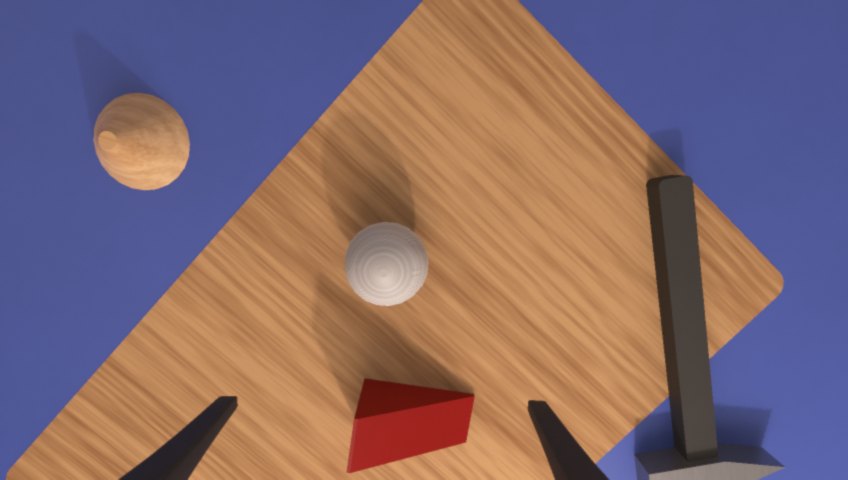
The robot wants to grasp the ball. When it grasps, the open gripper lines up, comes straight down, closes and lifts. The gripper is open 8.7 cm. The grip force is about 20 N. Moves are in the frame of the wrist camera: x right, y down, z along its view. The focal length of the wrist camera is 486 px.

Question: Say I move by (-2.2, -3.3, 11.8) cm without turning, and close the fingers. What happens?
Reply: It's held firmly, and lifts cleanly.
